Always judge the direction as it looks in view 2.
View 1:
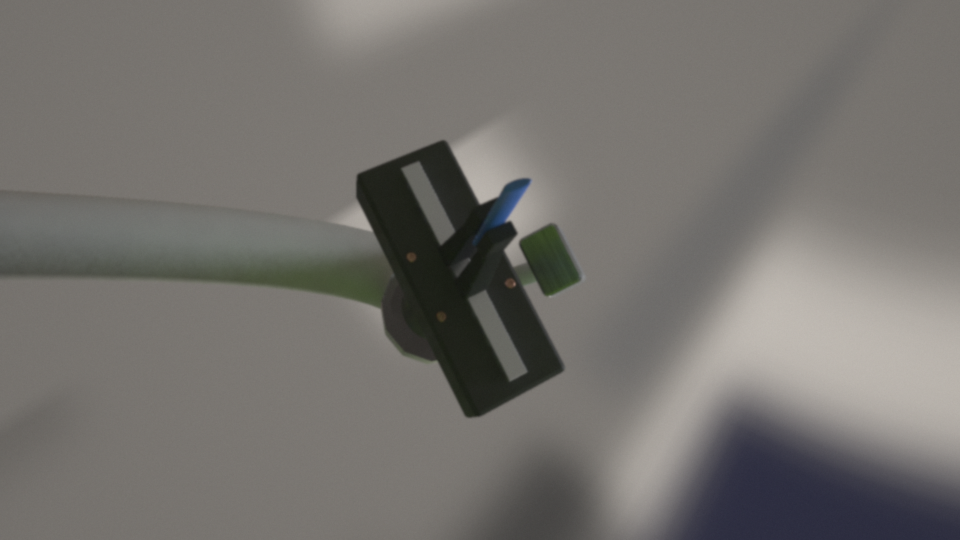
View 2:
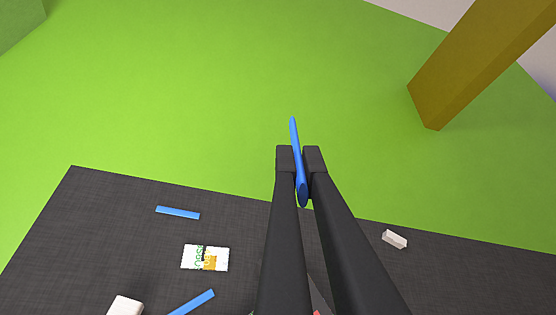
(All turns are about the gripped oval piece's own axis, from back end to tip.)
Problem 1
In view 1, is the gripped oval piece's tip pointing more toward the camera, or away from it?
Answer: toward
